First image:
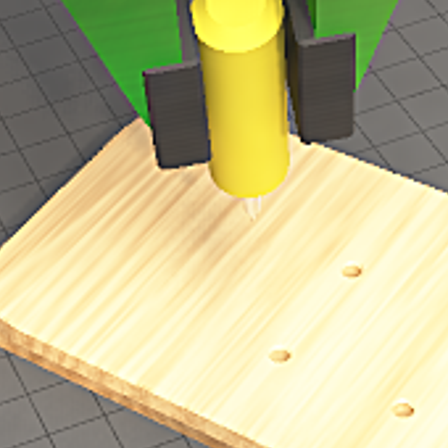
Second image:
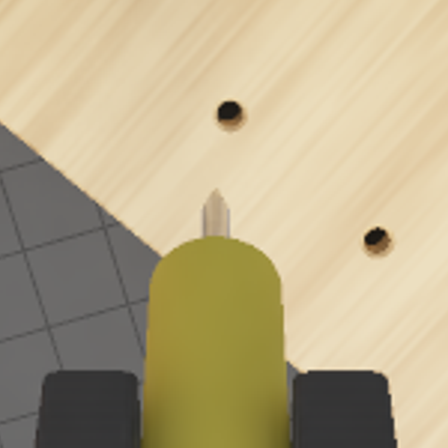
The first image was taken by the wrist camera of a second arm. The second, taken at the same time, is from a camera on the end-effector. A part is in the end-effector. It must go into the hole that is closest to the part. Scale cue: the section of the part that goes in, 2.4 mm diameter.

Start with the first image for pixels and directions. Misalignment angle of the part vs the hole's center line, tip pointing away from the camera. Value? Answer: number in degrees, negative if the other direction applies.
19

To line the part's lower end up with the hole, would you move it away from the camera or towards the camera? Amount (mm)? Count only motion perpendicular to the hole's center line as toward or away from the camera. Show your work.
Tip at (253, 218), hole at (280, 353)
Gap along the axis ≈ 29.3 mm
Pushed straight in, it lands at (259, 362)
Its miss has a component of 8.0 px towards the camera
Scale that way ≈ 4.86 px/mm
Offset = 8.0 / 4.86 = 1.6 mm
Answer: 1.6 mm away

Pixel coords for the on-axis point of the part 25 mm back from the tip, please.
(245, 126)

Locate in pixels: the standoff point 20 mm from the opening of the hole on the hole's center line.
(277, 258)

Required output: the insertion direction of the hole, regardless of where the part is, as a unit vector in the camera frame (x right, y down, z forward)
[0.08, 0.69, 0.72]

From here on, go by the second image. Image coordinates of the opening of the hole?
(230, 114)

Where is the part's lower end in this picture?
(215, 189)

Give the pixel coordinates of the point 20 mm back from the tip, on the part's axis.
(215, 322)

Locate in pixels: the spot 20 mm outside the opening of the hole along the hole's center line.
(245, 153)

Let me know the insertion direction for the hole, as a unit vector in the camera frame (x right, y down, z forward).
[-0.06, -0.24, 0.97]

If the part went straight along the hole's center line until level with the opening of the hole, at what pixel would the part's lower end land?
(198, 126)

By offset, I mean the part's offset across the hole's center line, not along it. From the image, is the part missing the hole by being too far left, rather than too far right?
Yes
